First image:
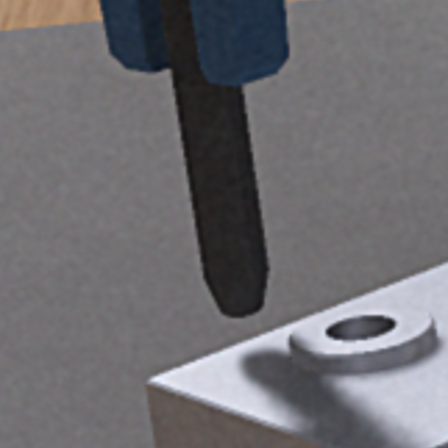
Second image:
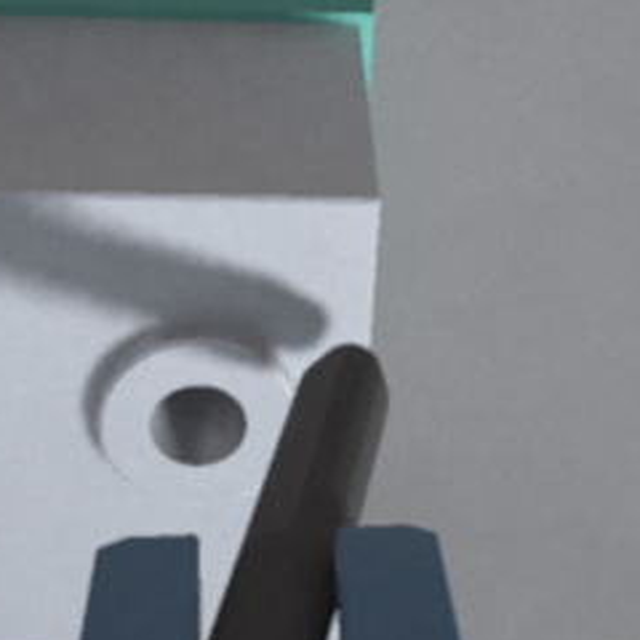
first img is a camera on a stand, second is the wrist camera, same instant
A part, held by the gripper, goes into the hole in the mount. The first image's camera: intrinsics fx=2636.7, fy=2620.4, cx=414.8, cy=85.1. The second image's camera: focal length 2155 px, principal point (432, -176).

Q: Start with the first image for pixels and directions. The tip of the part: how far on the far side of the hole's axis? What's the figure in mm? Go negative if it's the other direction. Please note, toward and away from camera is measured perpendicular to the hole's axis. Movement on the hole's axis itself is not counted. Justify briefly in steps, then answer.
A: The first image: tip at (241, 305), hole at (360, 327)
The second image: tip at (350, 372), hole at (198, 425)
Let g be the gap along the axis, d the offset away from the first image's camera, and s the offset to the right in the first image
s ≈ -12.8 mm
In the first image it looks 4.3 mm out along the axis: 0.94 g + 0.34 d + 0.01 s = 4.3
In the second image it looks 12.0 mm across the axis (right is positive): 0.81 d - 0.59 s = 12.0
Solving: g = 2.7 mm, d = 5.5 mm
So: +5.5
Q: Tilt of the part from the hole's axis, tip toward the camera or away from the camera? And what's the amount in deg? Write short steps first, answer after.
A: If it were straight, the part would be seen about 71° from end-on
It's seen about 57° from end-on
Its tail end leans 71 - 57 = 14° toward the camera, so its tip points away from the camera
So: Away, 14°
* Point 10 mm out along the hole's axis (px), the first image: (349, 243)
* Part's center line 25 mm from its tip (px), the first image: (212, 112)
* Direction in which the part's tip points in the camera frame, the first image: [0.10, 0.87, 0.47]
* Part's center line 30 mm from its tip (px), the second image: (287, 577)
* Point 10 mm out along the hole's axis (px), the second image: (196, 505)
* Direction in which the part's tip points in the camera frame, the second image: [0.10, -0.21, 0.97]
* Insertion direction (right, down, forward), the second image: [-0.08, -0.36, 0.93]
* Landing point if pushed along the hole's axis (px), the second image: (349, 352)
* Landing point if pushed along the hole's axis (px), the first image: (244, 327)
